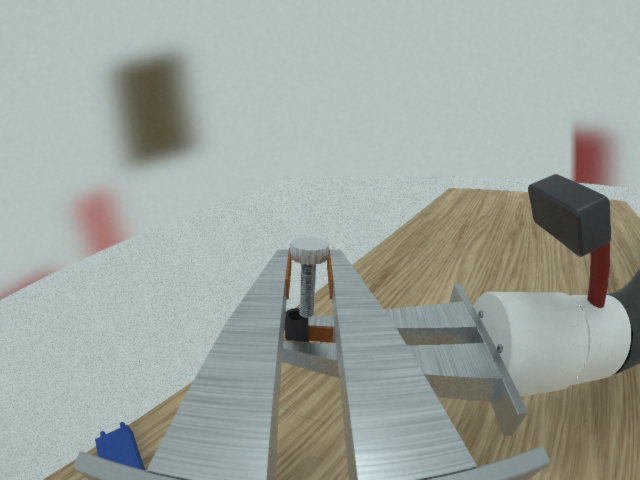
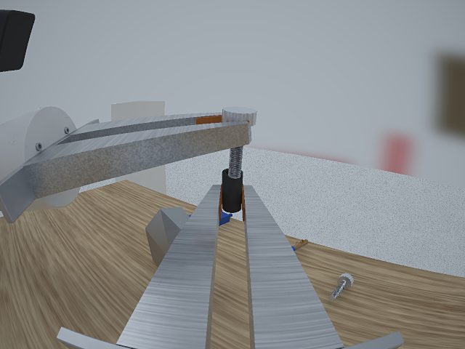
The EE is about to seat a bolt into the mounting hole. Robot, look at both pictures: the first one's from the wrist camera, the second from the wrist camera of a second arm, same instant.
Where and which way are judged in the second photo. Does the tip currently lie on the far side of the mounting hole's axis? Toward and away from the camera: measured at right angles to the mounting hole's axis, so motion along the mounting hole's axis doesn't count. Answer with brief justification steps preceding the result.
The second photo: tip at (234, 175), mounting hole at (232, 172)
The first photo: tip at (306, 314), mounting hole at (296, 315)
Let g be the gap along the axis, d the offset away from the second photo's camera, and s the offset to the right in the second photo
s ≈ 1.2 mm
In the second photo it looks -2.1 mm out along the axis: 0.9 g + 0.43 d = -2.1
In the first photo it looks 5.8 mm across the axis (right is positive): -0.98 d + 0.18 s = 5.8
Solving: g = 0.4 mm, d = -5.7 mm
Answer: no
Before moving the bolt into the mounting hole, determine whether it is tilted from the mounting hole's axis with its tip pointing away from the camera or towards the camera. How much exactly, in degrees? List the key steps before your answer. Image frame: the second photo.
If it were straight, the bolt would be seen about 64° from end-on
It's seen about 62° from end-on
Its tail end leans 64 - 62 = 2° towards the camera, so its tip points away from the camera
Answer: away, 2 degrees
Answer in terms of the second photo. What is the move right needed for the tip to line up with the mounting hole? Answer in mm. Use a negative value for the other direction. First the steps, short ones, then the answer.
Tip at (234, 175), mounting hole at (232, 172)
Gap along the axis ≈ 0.4 mm
Pushed straight in, it lands at (234, 176)
Its miss has a component of 2.0 px right
Scale that way ≈ 1.58 px/mm
Offset = 2.0 / 1.58 = 1.3 mm
Answer: -1.3
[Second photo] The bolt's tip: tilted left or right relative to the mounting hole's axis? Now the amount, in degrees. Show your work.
Tip at (234, 175)
30 mm back along its center line: (238, 129)
If it were straight, that would be at (235, 128)
The difference has a component of 2.7 px right
At about 1.76 px/mm, that's 2.7 / 1.76 = 1.5 mm
Its tail end leans asin(1.5 / 30) = 3° that way, so its tip points left
Answer: left, 3 degrees
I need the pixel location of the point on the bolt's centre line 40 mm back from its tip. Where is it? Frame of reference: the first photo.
(309, 245)
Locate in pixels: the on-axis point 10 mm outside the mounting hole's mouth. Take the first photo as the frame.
(295, 299)
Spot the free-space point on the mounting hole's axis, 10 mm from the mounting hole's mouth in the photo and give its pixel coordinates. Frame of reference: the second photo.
(232, 157)
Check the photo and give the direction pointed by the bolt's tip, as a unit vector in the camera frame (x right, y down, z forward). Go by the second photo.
[-0.08, 0.88, 0.47]
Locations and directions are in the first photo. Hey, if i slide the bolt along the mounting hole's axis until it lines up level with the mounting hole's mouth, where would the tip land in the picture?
(306, 314)
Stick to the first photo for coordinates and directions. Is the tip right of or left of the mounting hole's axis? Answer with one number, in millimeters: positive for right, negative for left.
5.8
